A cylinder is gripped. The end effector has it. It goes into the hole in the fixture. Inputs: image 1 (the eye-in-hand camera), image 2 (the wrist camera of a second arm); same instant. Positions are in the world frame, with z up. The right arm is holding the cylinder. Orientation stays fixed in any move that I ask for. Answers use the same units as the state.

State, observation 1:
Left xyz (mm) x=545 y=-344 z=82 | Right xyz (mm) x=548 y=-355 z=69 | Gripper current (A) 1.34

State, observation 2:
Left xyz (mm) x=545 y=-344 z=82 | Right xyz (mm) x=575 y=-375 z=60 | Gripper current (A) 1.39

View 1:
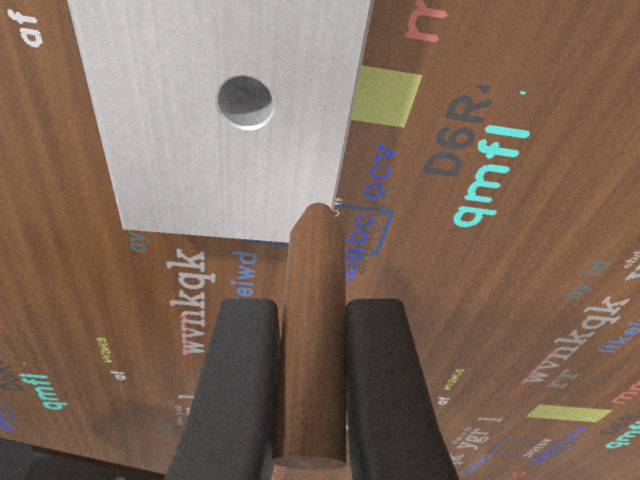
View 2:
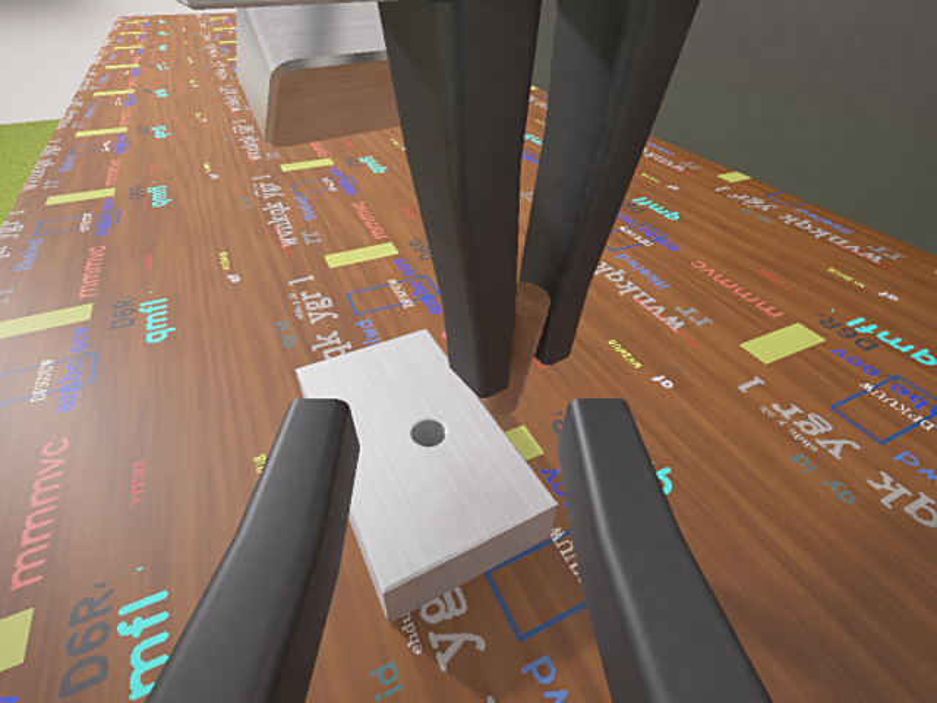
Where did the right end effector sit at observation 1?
x=548 y=-355 z=69
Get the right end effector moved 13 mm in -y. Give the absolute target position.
x=575 y=-388 z=60
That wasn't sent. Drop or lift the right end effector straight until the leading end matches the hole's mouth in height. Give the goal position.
x=575 y=-375 z=45
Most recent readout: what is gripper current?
1.39 A
